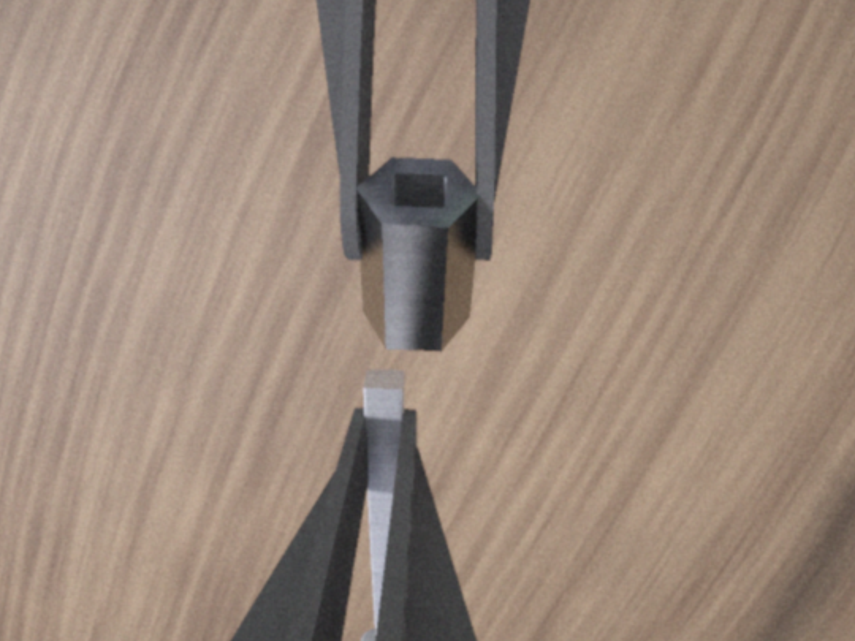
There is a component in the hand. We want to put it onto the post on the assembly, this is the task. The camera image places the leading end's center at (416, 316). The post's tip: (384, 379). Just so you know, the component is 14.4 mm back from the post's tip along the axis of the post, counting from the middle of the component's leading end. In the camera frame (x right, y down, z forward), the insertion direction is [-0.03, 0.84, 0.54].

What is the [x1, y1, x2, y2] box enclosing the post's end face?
[363, 369, 404, 389]

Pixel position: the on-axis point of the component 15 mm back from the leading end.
(417, 241)

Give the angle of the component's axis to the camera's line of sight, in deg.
41.9

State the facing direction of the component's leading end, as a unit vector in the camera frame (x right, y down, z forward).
[-0.05, 0.56, 0.83]

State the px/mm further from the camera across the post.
3.0

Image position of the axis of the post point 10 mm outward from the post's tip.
(383, 324)

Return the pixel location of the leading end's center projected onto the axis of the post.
(383, 298)

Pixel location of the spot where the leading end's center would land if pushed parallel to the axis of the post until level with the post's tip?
(415, 399)

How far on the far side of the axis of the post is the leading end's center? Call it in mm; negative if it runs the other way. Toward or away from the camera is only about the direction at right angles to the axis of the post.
-6.5

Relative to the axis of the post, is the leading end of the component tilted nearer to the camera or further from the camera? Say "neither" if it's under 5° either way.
Further

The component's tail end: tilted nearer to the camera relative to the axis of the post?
Yes
